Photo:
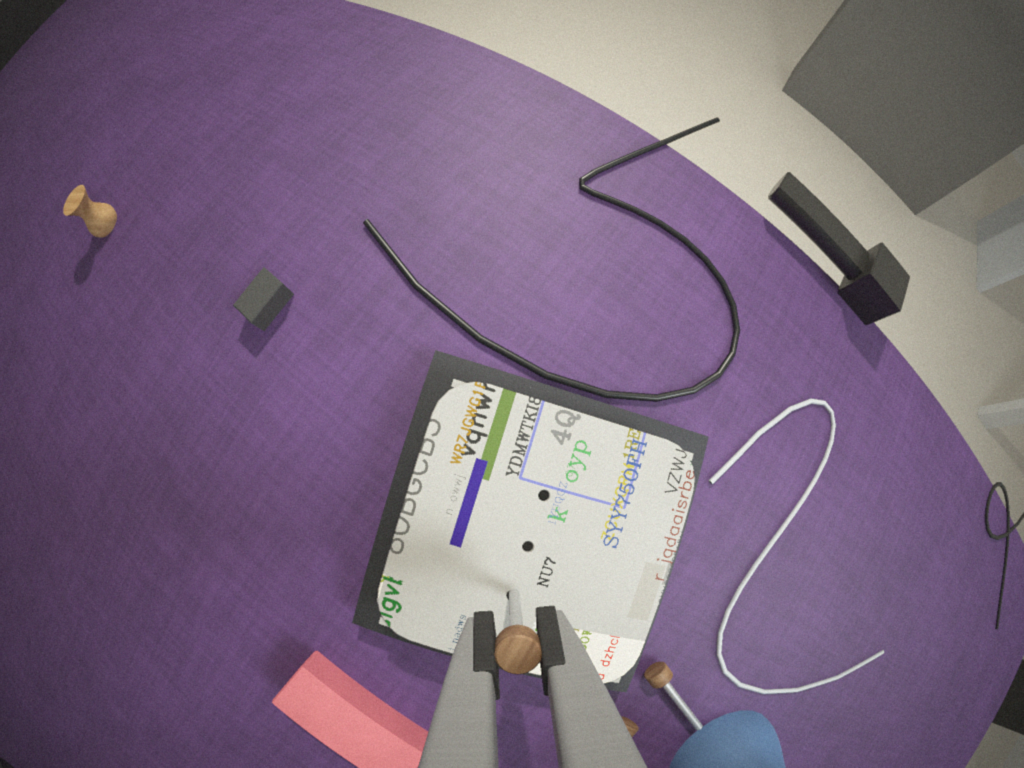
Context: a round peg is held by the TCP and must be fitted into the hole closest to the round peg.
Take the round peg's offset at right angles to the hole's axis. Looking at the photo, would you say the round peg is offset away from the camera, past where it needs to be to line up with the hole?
No
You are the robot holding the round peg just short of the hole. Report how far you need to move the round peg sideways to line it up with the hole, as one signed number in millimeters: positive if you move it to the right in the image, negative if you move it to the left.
-1.1 mm
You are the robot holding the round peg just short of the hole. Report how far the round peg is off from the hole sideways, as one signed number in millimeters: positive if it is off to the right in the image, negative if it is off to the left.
+1.1 mm
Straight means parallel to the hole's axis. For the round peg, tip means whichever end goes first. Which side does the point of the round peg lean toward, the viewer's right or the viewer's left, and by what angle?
The viewer's right, 3°
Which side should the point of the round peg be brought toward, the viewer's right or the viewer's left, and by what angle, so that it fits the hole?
The viewer's left, 3°
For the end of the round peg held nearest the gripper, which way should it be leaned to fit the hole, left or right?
right
